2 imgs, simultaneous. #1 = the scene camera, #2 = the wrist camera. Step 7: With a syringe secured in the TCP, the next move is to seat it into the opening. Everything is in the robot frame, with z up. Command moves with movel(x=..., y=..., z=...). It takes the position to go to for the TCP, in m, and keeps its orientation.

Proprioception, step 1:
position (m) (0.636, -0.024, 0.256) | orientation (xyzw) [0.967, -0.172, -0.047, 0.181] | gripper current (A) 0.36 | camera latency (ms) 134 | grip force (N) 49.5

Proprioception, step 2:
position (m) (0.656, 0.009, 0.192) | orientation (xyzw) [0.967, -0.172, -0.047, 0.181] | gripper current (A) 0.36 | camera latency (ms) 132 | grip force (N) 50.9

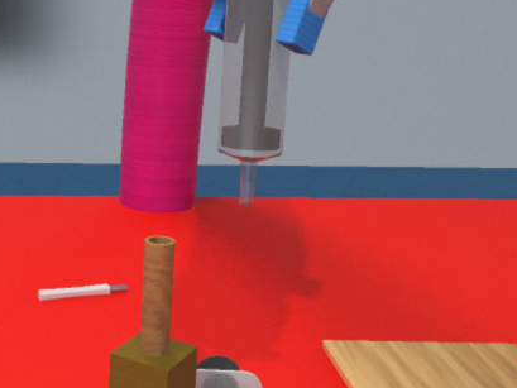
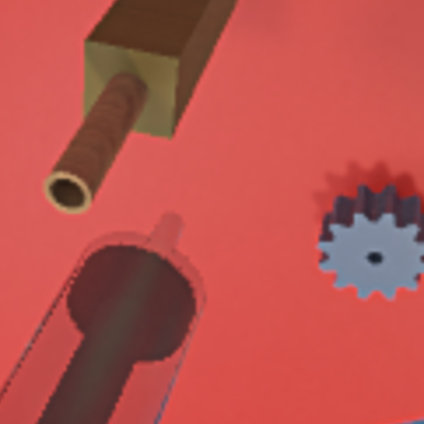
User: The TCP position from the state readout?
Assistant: (0.656, 0.009, 0.192)
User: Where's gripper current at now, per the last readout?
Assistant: 0.36 A
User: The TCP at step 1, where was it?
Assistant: (0.636, -0.024, 0.256)
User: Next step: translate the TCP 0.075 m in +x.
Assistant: movel(x=0.731, y=0.009, z=0.192)
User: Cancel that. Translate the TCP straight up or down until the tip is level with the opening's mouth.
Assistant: movel(x=0.656, y=0.009, z=0.177)
